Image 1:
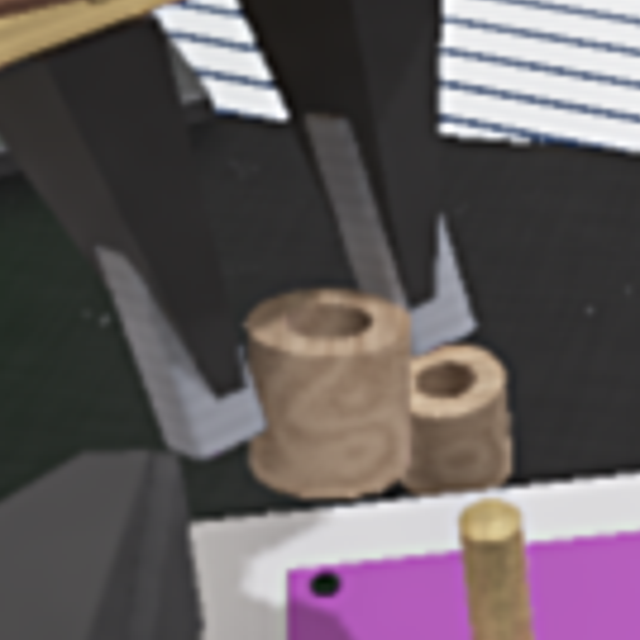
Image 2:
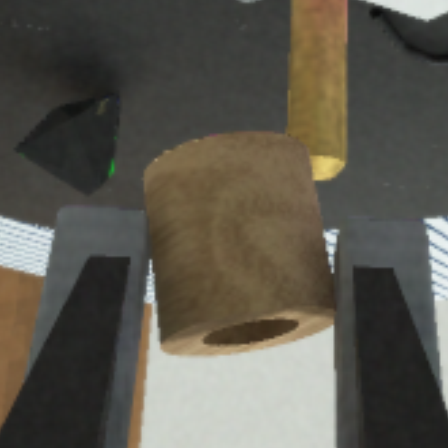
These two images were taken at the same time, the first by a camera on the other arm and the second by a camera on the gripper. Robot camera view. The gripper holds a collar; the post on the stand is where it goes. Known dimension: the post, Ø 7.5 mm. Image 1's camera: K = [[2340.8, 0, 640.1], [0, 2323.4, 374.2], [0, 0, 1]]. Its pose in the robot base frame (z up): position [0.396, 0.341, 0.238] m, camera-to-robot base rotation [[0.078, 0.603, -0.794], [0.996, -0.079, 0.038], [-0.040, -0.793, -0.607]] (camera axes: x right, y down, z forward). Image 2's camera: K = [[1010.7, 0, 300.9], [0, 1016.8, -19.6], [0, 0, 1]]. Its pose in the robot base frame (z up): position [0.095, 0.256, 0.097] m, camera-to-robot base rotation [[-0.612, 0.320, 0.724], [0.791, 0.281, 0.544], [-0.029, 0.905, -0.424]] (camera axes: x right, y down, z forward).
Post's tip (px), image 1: (488,509)
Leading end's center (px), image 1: (330,462)
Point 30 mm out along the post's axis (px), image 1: (466,296)
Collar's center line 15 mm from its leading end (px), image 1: (329,344)
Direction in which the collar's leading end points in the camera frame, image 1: [-0.05, 0.90, 0.43]
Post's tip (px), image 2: (315,175)
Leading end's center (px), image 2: (226,164)
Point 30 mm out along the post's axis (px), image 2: (309,440)
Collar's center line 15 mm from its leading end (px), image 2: (246,303)
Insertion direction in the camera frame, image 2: [0.03, -0.90, 0.42]
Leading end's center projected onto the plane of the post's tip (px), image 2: (228,135)
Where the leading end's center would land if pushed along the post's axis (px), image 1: (334,483)
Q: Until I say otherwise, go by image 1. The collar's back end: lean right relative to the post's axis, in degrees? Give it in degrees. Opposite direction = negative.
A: 7
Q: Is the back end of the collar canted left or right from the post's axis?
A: Right
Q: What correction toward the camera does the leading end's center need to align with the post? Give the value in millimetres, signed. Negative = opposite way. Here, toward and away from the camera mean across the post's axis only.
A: 8
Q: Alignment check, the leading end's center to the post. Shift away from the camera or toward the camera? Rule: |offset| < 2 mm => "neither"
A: Toward
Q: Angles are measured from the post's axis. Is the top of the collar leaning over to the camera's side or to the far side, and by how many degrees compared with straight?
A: To the far side, 11 degrees.
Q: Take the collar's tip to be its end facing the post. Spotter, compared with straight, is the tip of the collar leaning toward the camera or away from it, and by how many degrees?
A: Toward the camera, 11°
